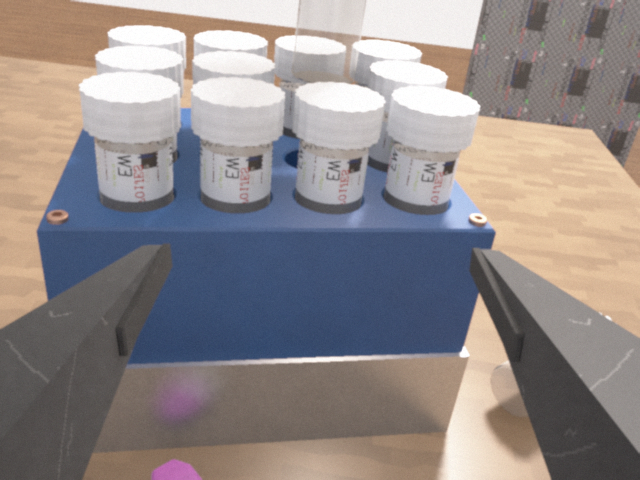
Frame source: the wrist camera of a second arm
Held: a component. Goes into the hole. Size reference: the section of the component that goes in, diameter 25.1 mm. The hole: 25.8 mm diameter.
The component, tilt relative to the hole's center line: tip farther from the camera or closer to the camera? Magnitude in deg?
Closer, 2°
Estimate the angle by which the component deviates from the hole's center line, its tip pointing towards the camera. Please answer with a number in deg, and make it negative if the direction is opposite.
2
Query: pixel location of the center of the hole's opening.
(314, 158)
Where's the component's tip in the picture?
(322, 78)
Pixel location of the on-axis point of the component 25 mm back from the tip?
(331, 12)
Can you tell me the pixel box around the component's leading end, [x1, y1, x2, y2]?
[294, 70, 350, 86]
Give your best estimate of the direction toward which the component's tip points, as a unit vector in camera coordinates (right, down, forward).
[-0.13, 0.87, 0.47]
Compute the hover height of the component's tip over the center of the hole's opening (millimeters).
35 mm
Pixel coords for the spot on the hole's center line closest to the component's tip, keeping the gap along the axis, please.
(322, 78)
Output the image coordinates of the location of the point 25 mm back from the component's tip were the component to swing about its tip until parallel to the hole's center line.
(329, 12)
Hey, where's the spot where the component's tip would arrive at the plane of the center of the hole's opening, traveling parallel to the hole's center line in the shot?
(314, 158)
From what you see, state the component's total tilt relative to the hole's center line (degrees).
3°
